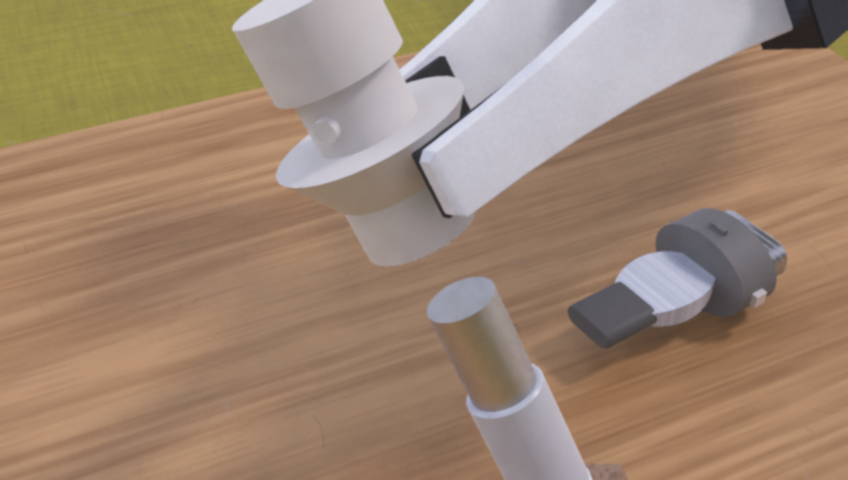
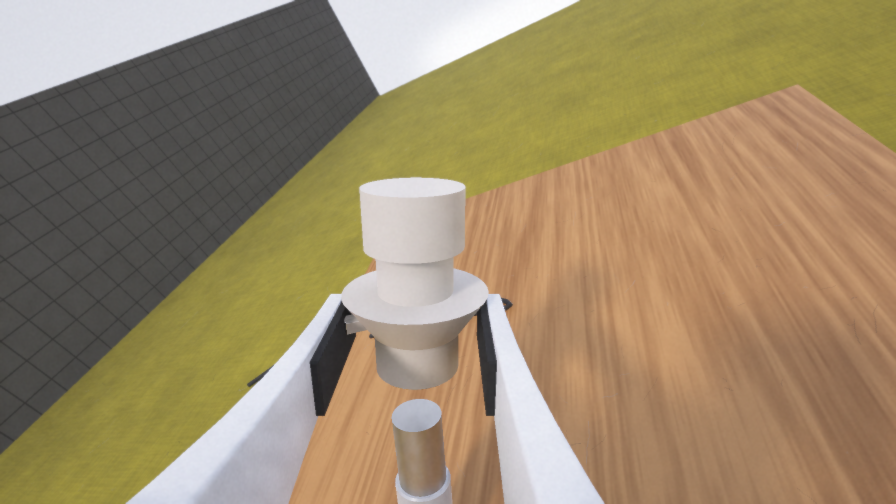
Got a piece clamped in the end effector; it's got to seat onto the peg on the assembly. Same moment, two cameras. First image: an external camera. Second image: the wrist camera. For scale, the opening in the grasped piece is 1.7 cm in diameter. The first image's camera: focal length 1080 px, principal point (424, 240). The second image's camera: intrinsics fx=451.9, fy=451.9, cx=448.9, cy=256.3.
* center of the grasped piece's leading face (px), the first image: (422, 232)
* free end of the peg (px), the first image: (460, 299)
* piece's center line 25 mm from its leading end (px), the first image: (368, 129)
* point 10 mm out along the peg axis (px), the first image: (442, 262)
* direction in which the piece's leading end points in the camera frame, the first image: [0.43, 0.81, 0.40]
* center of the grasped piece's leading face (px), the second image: (417, 365)
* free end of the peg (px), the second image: (416, 414)
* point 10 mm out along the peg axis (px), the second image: (413, 387)
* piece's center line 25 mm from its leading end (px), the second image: (415, 289)
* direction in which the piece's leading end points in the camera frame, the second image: [0.00, 0.94, 0.33]
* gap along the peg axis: 18 mm
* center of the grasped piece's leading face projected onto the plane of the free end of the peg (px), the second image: (422, 413)
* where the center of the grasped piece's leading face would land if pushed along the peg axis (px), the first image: (454, 298)
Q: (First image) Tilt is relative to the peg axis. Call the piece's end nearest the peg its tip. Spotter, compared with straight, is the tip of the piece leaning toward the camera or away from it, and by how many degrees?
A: Toward the camera, 3°
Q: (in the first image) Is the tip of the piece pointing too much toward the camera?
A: Yes
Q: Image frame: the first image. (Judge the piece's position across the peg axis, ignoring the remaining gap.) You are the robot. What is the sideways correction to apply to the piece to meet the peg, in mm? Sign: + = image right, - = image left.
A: +1 mm
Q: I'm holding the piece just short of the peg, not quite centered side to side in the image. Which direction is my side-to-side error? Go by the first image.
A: Leftward.
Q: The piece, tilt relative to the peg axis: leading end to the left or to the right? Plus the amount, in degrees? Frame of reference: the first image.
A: right, 1°
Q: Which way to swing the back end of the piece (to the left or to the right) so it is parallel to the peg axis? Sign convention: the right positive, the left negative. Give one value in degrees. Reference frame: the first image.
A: 1
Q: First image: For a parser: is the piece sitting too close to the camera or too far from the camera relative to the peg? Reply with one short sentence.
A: It is too far from the camera.
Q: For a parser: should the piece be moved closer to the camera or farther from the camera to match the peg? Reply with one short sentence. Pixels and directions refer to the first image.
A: It should be moved closer to the camera.
